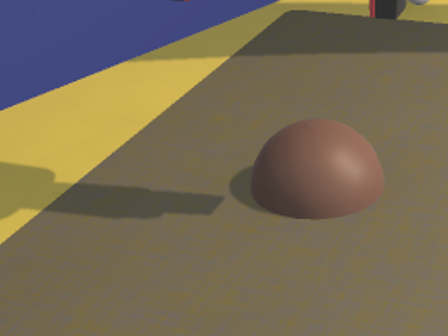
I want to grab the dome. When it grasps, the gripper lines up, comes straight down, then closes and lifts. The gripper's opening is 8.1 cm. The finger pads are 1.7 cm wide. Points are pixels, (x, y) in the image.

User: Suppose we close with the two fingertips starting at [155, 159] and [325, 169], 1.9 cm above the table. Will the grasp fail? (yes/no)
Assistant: yes
